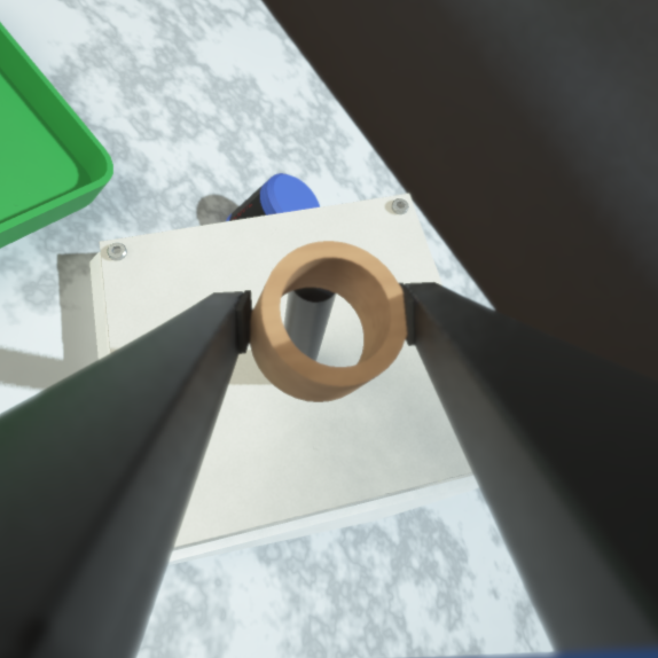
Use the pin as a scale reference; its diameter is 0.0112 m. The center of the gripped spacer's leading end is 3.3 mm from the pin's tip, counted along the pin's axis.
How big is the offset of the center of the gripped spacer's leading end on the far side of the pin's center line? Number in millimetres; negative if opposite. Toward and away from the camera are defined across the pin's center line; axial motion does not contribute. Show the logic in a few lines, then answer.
Leading end at [315, 334], pin at [314, 279]
Gap along the axis ≈ 3.3 mm
Pushed straight on, it lands at [313, 340]
Its miss has a component of 59.2 px towards the camera
Scale that way ≈ 4.21 px/mm
Offset = 59.2 / 4.21 = 14.1 mm
Answer: -14.1
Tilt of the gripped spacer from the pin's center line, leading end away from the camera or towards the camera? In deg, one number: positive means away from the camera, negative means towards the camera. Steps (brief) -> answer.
Leading end at [315, 334]
10 mm back along its center line: [327, 320]
If it were straight, that would be at [320, 316]
The difference has a component of 2.5 px towards the camera
At about 4.76 px/mm, that's 2.5 / 4.76 = 0.5 mm
Its rear end leans asin(0.5 / 10) = 3° that way, so its leading end points away from the camera
Answer: 3
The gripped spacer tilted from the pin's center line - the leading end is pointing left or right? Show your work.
Leading end at [315, 334]
10 mm back along its center line: [327, 320]
If it were straight, that would be at [320, 316]
The difference has a component of 8.1 px right
At about 5.16 px/mm, that's 8.1 / 5.16 = 1.6 mm
Its rear end leans asin(1.6 / 10) = 9° that way, so its leading end points left
Answer: Left
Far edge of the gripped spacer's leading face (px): [329, 275]
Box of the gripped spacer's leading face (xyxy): [248, 272, 378, 402]
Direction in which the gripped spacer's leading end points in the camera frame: [-0.23, 0.38, 0.90]
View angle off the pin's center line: 26 deg
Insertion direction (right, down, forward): [-0.09, 0.47, 0.88]
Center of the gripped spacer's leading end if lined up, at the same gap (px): [316, 273]
